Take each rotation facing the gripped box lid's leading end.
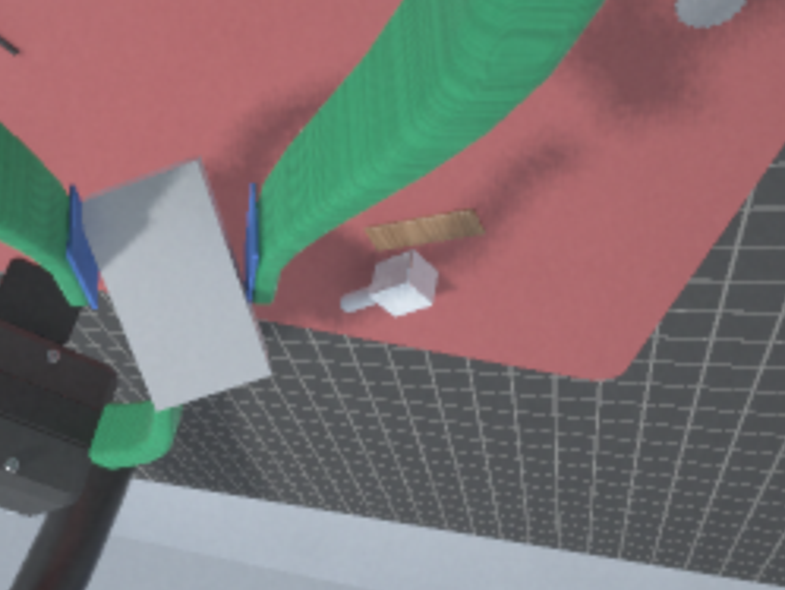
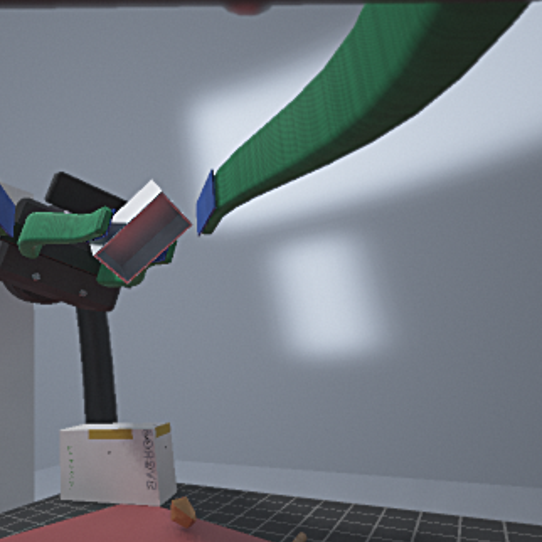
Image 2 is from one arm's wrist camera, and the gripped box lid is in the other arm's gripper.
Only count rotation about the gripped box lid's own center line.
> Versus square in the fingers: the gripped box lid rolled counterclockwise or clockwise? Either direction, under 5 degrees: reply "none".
Clockwise
